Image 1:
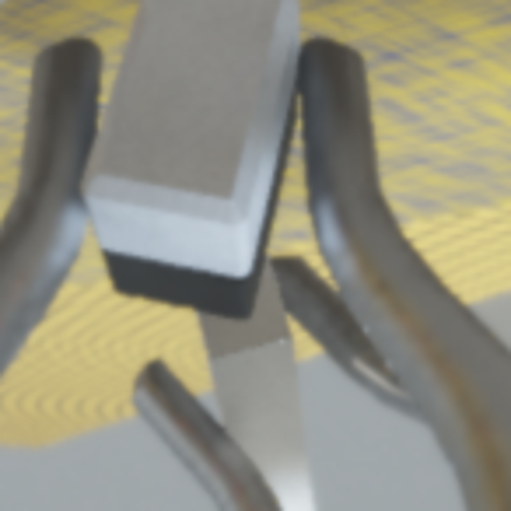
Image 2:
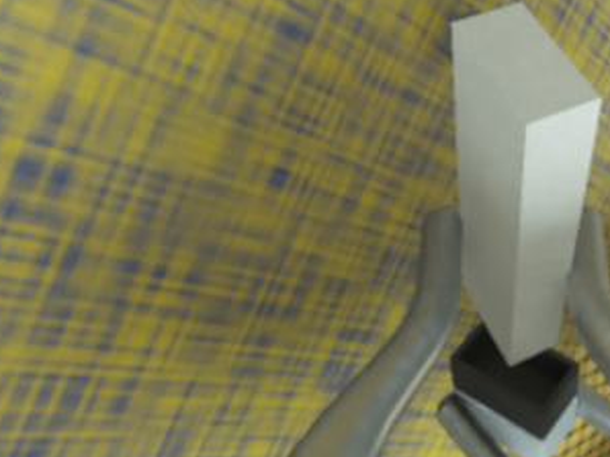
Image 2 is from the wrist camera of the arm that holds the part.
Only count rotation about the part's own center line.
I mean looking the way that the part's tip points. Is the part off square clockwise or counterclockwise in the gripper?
counterclockwise
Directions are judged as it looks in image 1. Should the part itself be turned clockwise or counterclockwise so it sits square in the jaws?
counterclockwise
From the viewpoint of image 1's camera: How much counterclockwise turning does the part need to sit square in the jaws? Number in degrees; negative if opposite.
27
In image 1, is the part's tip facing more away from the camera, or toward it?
toward
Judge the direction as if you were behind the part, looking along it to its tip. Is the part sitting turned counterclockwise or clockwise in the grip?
counterclockwise
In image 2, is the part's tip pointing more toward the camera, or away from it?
away
